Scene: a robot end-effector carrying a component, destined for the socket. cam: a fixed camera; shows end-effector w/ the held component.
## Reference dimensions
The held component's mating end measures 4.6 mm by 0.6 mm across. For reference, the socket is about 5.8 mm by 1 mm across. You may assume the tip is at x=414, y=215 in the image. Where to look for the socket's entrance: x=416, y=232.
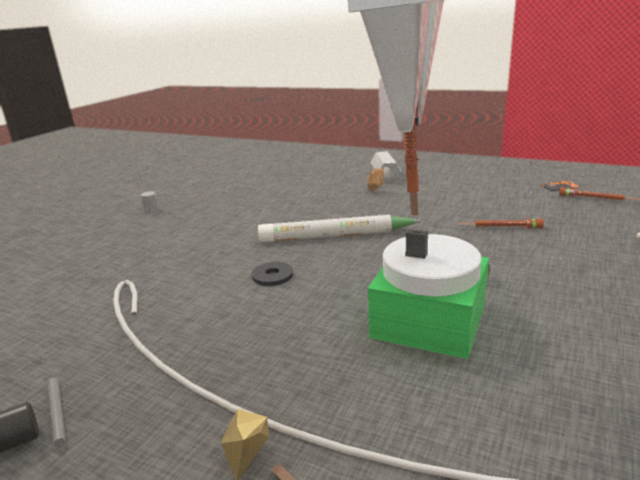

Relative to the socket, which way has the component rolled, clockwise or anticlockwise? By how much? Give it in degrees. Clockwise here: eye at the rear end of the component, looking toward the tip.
Can't tell exactly from this view: probably between 34° clockwise and 24° anticlockwise. I'd look again from closer, or from another side.

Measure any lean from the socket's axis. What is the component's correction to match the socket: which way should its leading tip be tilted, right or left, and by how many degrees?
Left, 4 degrees

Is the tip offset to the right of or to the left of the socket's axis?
left

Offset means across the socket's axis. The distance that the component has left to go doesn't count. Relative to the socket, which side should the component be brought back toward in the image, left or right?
Right

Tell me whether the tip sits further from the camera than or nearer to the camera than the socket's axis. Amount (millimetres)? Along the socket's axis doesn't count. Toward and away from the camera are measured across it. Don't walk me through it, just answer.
further, 0.3 mm

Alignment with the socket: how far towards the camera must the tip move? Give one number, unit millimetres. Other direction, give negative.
+0.3

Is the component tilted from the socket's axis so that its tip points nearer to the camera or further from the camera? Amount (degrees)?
nearer, 1°

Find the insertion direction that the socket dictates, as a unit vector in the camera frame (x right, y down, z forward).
[0.06, 0.90, 0.42]

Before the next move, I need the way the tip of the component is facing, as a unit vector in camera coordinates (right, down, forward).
[0.13, 0.91, 0.39]

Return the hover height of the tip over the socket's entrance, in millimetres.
10.8 mm

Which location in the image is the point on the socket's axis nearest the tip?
x=417, y=215

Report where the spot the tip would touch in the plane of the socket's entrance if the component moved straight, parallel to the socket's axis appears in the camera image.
x=414, y=231
